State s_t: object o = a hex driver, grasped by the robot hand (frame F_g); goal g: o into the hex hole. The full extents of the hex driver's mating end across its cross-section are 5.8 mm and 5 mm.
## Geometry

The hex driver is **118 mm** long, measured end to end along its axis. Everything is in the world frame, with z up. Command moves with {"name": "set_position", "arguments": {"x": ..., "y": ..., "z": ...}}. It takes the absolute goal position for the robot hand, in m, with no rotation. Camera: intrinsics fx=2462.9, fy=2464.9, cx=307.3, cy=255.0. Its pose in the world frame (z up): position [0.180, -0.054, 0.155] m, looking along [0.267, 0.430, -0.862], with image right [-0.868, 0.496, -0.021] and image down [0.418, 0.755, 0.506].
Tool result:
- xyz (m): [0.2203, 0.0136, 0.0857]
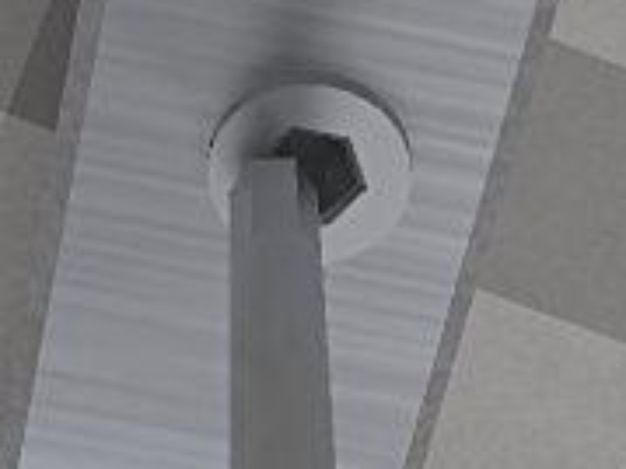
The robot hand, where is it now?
[0.2203, 0.0136, 0.0857]
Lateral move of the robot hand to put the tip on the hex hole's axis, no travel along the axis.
{"name": "set_position", "arguments": {"x": 0.2181, "y": 0.0144, "z": 0.0857}}
